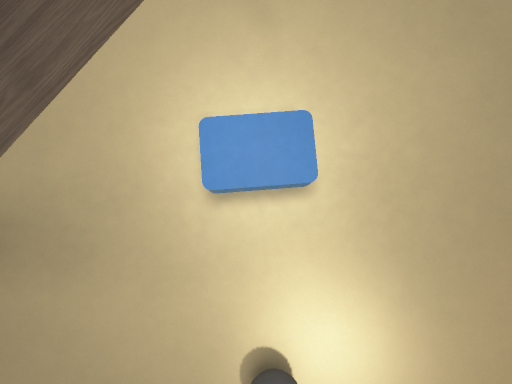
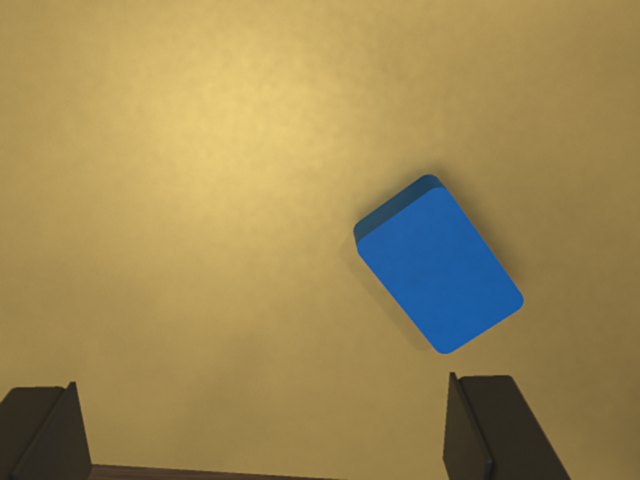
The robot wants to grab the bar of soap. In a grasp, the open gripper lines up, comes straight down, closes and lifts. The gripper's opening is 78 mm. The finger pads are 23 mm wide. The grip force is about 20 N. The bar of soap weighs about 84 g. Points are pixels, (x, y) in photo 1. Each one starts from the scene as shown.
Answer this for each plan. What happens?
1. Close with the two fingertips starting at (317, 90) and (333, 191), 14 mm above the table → A finger catches its edge, and pushes it aside.
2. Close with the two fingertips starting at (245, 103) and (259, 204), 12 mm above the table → It's held firmly, and lifts cleanly.
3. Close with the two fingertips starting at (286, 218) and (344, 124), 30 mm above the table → The fingers miss it, and close on air.
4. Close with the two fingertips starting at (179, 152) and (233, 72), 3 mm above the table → It slips out as the fingers close.
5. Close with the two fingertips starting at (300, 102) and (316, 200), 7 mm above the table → It's held firmly, and lifts cleanly.
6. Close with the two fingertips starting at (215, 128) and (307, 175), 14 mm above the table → A finger hits the bar of soap on the way in.
